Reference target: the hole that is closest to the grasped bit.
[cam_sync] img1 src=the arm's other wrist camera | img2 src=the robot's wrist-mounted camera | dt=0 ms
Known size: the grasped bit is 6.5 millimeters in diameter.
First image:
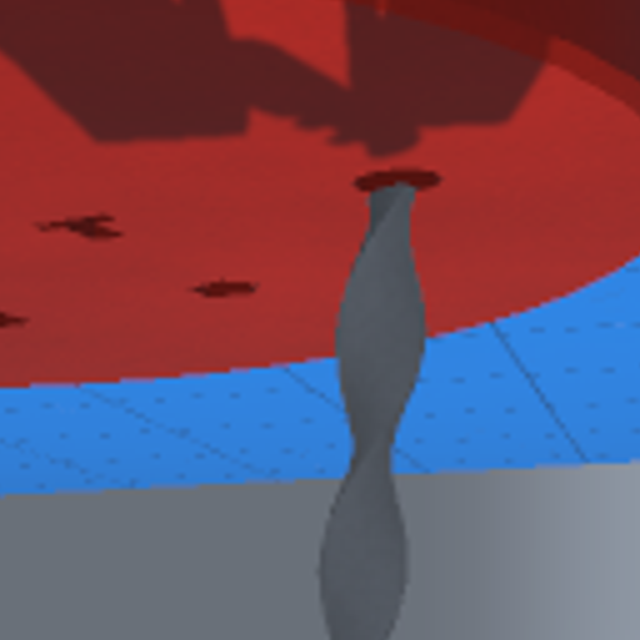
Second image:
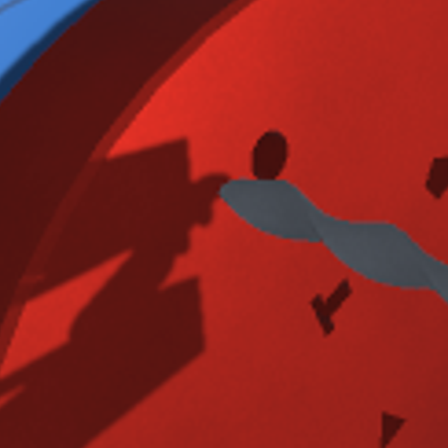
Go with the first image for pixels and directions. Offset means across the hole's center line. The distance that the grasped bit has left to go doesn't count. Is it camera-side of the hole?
Yes.

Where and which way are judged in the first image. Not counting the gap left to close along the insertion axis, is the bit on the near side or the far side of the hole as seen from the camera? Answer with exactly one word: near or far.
near

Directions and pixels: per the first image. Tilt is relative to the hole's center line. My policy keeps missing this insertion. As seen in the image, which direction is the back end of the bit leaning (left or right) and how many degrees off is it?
Left, 5 degrees

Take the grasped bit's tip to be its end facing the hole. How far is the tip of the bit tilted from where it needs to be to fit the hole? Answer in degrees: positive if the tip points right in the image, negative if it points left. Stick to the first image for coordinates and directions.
+5°

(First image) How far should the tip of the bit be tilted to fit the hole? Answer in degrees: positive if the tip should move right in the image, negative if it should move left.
-5°
